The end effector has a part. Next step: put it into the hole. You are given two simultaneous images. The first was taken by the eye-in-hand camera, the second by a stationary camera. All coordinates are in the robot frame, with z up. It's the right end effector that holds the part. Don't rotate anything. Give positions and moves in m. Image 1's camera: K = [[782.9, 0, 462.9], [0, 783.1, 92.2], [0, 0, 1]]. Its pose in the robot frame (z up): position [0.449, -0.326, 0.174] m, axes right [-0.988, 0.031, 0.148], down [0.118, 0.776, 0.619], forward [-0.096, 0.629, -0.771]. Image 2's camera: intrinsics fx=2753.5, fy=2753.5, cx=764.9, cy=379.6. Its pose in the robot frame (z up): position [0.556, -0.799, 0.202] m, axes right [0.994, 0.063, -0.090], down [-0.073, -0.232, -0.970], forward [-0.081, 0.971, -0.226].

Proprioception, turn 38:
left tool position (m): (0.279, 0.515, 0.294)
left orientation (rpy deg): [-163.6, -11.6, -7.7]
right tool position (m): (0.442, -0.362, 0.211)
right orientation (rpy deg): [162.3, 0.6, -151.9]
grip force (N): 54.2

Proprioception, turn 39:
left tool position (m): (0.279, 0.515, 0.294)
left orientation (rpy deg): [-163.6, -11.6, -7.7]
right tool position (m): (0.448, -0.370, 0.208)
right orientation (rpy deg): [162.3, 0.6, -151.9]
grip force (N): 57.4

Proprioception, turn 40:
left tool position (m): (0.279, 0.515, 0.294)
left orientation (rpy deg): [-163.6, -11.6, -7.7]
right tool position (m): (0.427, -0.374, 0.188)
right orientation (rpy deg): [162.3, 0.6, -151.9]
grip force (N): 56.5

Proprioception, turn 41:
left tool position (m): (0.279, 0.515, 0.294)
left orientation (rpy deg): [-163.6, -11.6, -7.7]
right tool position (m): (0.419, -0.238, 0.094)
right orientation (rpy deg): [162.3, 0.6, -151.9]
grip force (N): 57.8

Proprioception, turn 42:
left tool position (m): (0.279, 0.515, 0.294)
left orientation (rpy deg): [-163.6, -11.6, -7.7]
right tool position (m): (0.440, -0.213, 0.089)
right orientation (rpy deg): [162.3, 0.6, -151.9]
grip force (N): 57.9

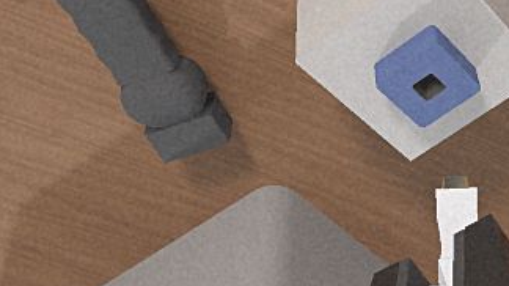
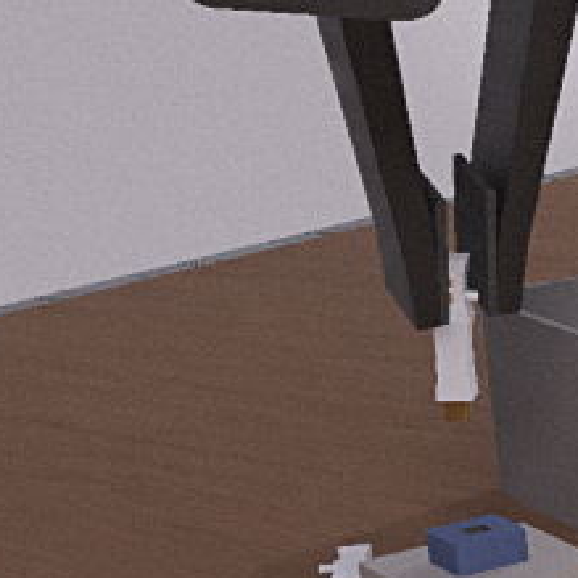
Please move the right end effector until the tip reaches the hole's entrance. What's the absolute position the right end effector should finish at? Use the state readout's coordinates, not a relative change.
(0.442, -0.220, 0.065)
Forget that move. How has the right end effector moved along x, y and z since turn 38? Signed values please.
(-0.002, 0.149, -0.122)
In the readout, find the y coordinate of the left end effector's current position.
0.515 m
